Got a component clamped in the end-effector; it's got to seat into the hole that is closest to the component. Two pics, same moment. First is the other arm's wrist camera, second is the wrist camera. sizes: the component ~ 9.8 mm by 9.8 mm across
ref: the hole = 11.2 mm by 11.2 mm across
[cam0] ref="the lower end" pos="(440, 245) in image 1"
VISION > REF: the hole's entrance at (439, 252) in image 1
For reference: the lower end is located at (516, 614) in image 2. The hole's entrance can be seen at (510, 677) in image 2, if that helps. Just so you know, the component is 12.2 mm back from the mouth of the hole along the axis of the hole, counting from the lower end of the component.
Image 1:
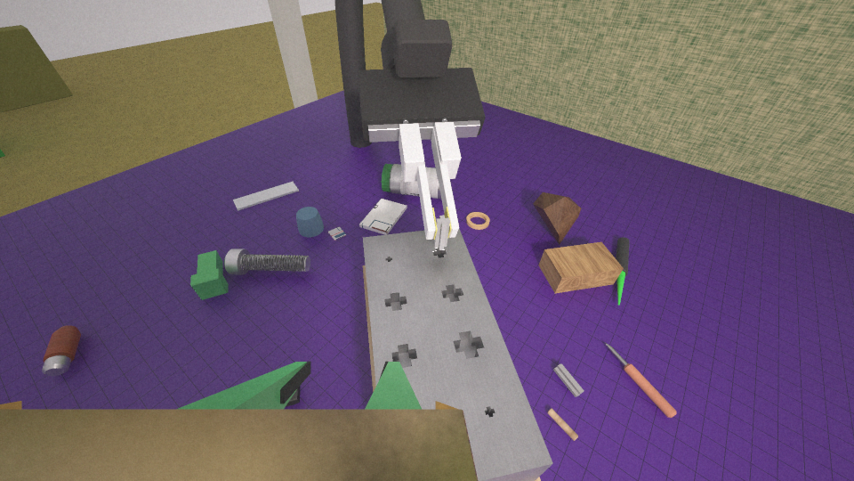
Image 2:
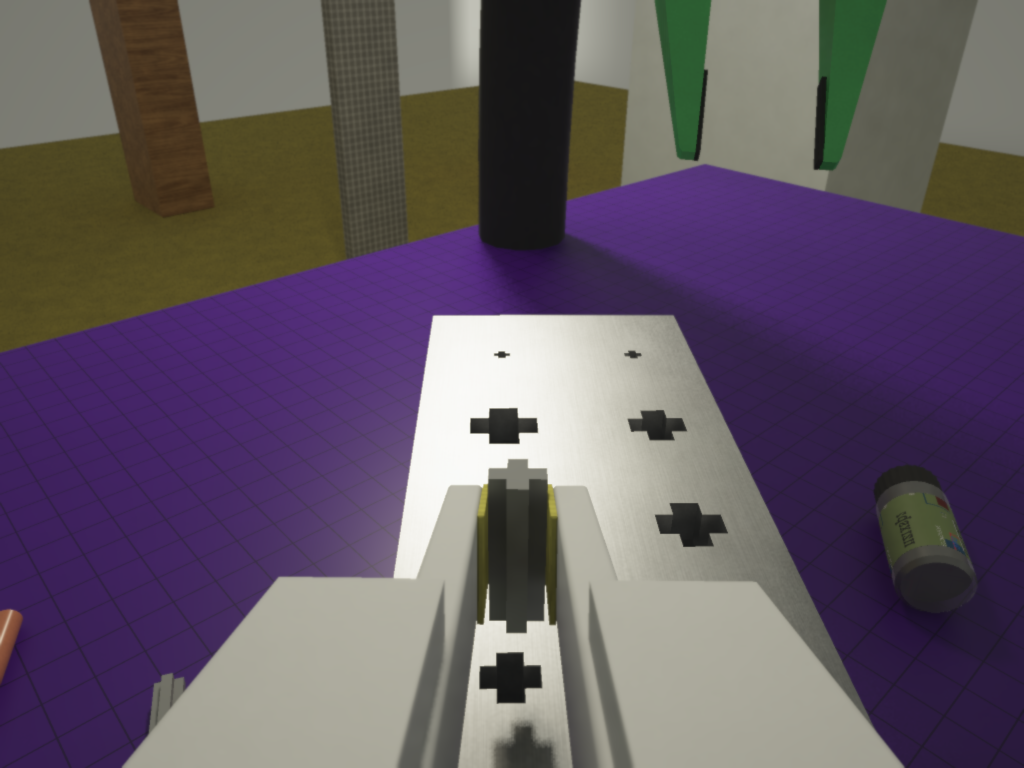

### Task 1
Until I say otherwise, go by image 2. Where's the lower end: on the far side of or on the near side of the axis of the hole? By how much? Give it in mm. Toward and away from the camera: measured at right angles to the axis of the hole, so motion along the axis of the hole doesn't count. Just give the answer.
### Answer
far side, 4 mm
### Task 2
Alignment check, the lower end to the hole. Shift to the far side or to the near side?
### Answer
near side
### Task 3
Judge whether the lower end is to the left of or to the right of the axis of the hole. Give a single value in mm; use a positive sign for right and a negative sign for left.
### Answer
+1
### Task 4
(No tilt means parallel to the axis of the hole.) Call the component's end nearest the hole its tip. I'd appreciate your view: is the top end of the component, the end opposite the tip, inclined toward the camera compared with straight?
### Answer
No
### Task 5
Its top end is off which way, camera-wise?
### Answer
Away from the camera.
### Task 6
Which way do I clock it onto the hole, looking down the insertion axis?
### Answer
Counterclockwise
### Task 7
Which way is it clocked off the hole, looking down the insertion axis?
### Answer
Clockwise
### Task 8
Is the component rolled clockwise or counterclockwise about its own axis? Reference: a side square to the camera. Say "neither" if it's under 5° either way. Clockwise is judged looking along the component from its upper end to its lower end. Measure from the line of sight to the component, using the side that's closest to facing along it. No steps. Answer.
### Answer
neither
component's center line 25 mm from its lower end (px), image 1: (442, 224)
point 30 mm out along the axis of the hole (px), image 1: (441, 225)
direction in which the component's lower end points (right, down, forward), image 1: [-0.05, 0.66, 0.75]
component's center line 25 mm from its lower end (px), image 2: (517, 495)
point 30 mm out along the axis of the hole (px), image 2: (512, 551)
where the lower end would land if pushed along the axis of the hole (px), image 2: (515, 661)
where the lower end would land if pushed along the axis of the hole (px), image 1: (439, 255)
